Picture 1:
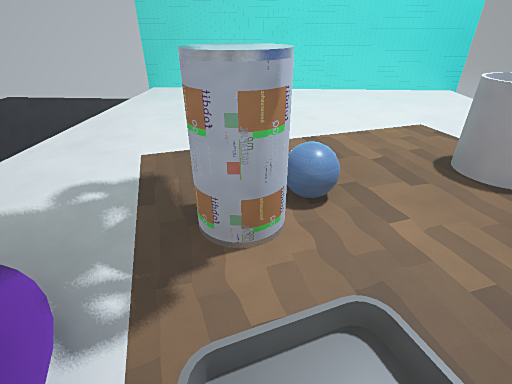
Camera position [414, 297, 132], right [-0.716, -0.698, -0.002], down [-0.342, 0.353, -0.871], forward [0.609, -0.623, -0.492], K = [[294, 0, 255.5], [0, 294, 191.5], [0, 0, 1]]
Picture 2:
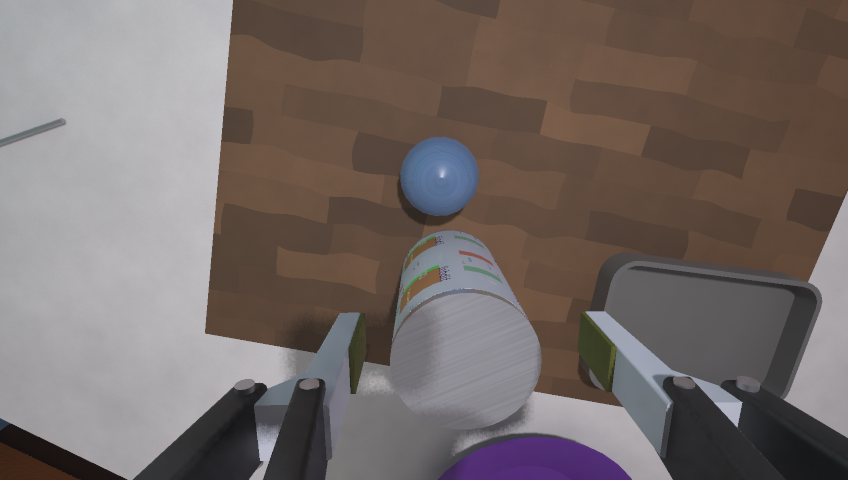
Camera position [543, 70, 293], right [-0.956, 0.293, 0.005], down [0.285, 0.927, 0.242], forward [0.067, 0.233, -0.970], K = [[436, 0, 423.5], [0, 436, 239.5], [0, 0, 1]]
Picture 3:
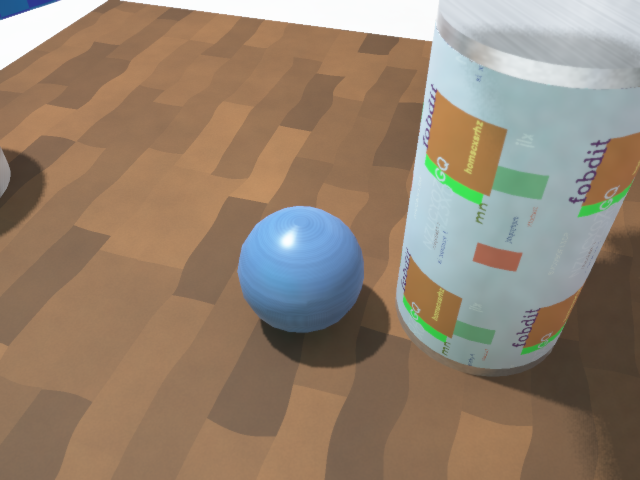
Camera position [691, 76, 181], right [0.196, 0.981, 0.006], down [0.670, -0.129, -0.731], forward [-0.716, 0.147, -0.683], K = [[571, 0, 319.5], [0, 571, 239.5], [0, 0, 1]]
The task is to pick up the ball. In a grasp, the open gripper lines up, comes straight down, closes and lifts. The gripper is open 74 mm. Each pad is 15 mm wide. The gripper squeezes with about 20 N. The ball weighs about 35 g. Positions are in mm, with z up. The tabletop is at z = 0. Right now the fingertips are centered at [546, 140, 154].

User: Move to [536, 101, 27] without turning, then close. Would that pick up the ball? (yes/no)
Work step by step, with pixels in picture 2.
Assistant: Open fingertips: [386, 177] and [508, 176]
Their height above the table: 27 mm
Way in: clear.
The fingers overlap it by 21 mm from their tips.
Width at the pads: 46 mm
Once gripped, the pads press on it about 10° from head-on.
Weight: about 35 g
Center of mass: [439, 176], 1 mm horizontally from the middle of where it's gripped
The pads can hold that.
Answer: yes
